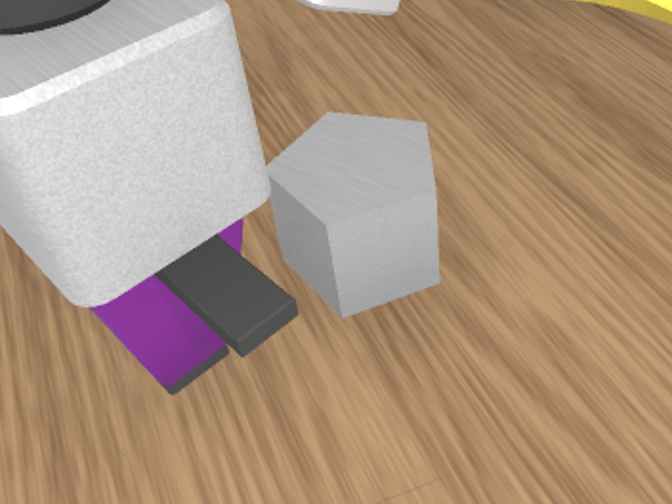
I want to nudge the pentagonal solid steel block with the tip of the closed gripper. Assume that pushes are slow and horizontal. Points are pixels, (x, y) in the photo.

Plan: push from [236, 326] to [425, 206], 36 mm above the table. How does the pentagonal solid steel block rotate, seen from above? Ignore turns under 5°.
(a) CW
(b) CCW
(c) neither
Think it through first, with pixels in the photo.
In the photo, it goes mostly right.
The center of mass is at [362, 209]. Projected to the push's height, it's at [358, 178].
The push's line passes below the center of mass.
Pushing right, below the center of mass, turns it counterclockwise.
Answer: b
